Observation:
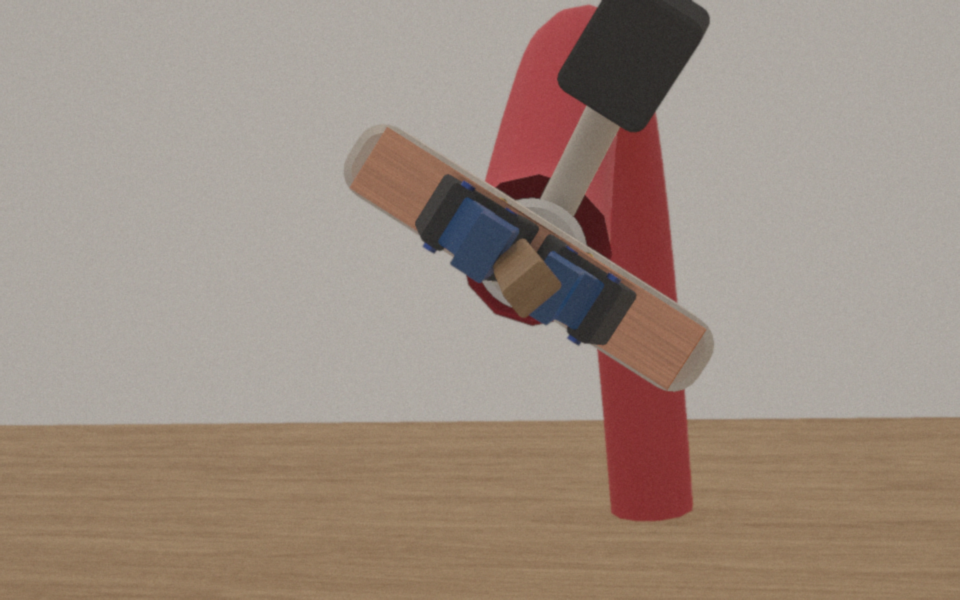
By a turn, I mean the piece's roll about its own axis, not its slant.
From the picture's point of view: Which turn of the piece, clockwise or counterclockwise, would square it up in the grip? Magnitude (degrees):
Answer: Counterclockwise, 18°

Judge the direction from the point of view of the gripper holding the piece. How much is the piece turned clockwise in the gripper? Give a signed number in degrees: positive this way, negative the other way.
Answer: -18

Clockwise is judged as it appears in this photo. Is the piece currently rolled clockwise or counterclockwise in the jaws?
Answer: Clockwise

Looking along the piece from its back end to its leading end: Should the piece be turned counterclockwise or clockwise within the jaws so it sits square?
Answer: Clockwise
